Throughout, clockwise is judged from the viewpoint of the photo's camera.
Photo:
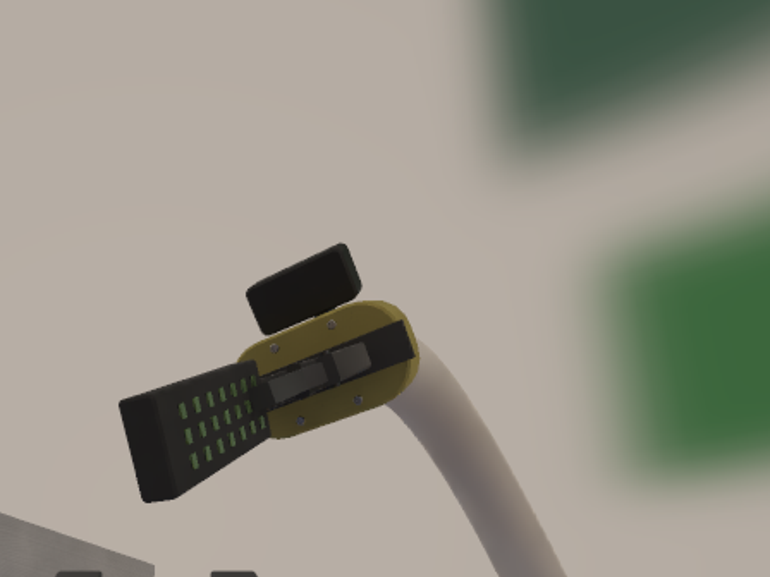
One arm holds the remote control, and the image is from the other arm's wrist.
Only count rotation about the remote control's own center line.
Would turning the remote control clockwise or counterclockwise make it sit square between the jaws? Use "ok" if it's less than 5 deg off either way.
Counterclockwise
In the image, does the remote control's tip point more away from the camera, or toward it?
Toward
